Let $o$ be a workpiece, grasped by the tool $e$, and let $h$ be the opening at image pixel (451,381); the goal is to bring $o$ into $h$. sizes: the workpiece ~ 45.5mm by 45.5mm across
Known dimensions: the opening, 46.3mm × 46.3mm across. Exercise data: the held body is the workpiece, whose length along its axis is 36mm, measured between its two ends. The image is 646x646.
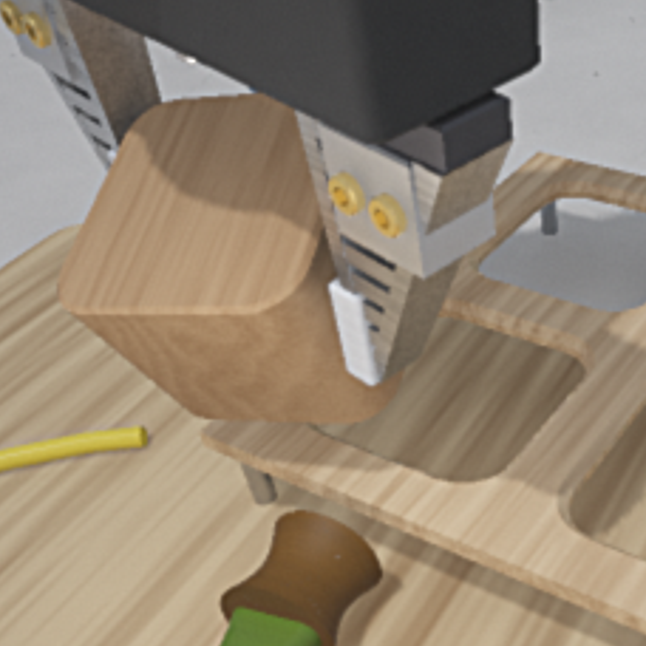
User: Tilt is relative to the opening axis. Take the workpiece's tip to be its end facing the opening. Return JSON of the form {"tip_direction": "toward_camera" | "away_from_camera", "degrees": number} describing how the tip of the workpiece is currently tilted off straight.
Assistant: {"tip_direction": "away_from_camera", "degrees": 15}

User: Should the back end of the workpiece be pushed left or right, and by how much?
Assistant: Right, 16°

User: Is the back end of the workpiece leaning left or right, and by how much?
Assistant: Left, 16°

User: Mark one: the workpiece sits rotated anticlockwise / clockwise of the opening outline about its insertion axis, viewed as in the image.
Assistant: anticlockwise

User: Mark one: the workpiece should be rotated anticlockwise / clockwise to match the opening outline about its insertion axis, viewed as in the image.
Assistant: clockwise

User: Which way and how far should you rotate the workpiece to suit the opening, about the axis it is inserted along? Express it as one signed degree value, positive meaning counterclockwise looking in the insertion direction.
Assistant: -17°

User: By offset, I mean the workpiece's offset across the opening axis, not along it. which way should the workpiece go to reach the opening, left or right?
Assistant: right

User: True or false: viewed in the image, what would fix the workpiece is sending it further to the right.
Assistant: True

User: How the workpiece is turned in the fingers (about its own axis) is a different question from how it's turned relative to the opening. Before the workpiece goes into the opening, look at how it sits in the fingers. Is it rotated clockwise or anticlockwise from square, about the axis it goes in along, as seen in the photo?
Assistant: It's rotated anticlockwise from square.

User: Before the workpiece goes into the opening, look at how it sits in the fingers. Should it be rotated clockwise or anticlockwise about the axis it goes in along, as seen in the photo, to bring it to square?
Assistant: It should be rotated clockwise.

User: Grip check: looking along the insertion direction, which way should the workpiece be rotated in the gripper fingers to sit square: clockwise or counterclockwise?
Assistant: Clockwise
